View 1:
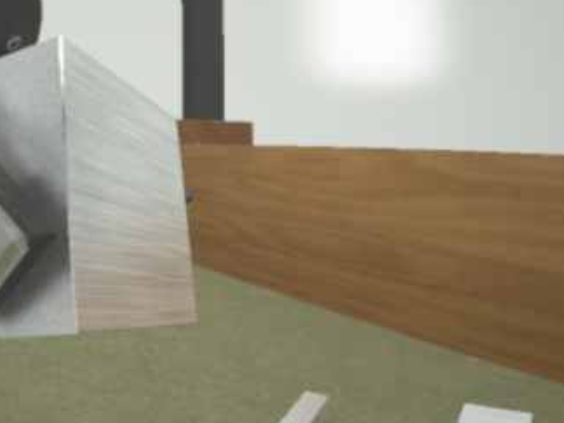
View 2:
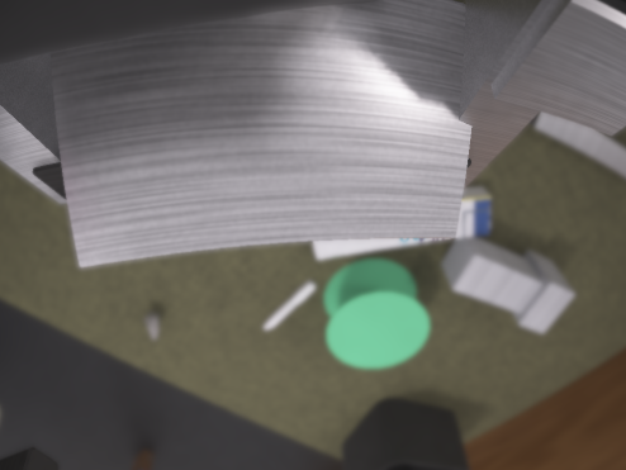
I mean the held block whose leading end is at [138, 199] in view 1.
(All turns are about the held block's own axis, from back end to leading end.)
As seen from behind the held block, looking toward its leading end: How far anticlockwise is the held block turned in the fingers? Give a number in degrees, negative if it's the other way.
15

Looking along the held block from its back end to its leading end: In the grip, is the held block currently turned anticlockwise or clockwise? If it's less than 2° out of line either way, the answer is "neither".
Anticlockwise

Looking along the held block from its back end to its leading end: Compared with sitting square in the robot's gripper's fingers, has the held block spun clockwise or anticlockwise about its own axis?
Anticlockwise
